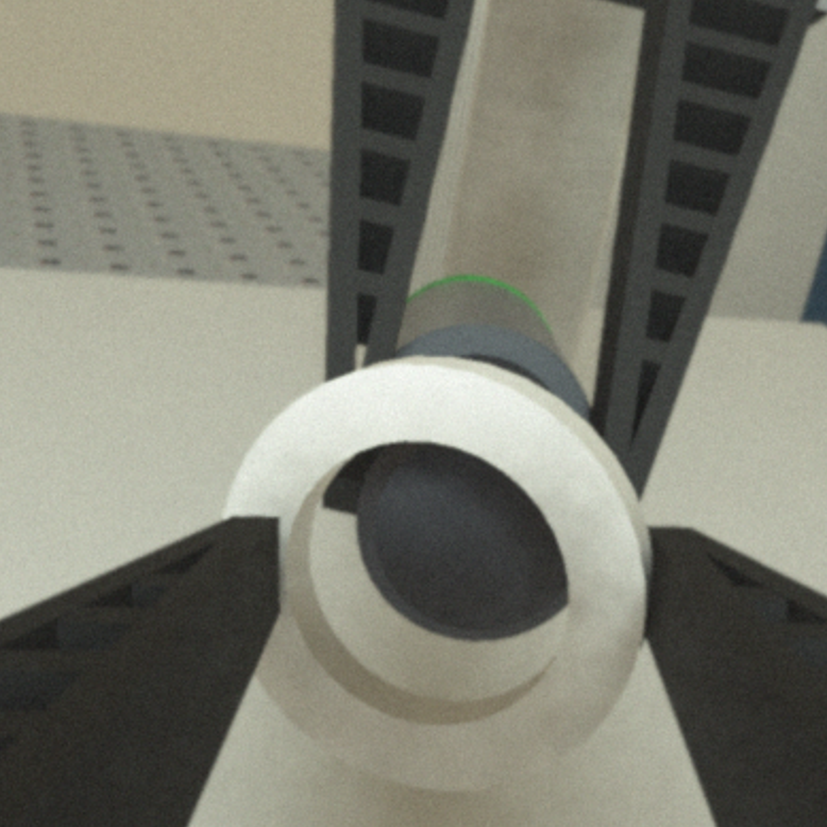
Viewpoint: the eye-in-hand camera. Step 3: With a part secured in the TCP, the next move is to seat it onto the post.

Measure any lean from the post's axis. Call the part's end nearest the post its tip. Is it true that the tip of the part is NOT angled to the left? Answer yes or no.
yes
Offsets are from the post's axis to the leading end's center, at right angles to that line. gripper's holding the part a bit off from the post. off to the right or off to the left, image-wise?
to the left
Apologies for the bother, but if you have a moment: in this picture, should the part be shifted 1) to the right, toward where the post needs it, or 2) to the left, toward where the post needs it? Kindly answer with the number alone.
1
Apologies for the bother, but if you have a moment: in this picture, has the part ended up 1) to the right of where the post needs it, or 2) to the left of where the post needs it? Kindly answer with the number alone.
2
